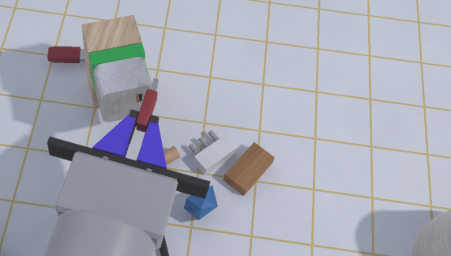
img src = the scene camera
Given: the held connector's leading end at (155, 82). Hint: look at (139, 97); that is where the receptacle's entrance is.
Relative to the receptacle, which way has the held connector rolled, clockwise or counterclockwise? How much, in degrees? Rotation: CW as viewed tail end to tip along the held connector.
Can't tell exactly from this view: probably between 30 degrees clockwise and 2 degrees counterclockwise. I'd look again from closer, or from another side.
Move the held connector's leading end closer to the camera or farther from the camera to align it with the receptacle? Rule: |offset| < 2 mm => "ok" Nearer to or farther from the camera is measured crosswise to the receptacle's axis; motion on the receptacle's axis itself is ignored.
farther
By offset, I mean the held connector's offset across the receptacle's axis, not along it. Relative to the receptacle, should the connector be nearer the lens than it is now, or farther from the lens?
Farther
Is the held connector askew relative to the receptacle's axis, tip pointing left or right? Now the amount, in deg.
30 degrees right
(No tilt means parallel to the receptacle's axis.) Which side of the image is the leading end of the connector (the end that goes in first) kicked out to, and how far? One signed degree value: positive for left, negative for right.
-30°
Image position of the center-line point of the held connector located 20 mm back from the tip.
(149, 102)
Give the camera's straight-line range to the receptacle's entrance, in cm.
59.6 cm
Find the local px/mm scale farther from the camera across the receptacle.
0.6
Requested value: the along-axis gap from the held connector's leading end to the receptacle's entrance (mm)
2.6
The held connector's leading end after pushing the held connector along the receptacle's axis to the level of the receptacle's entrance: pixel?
(155, 79)
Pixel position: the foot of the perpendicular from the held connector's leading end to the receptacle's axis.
(140, 100)
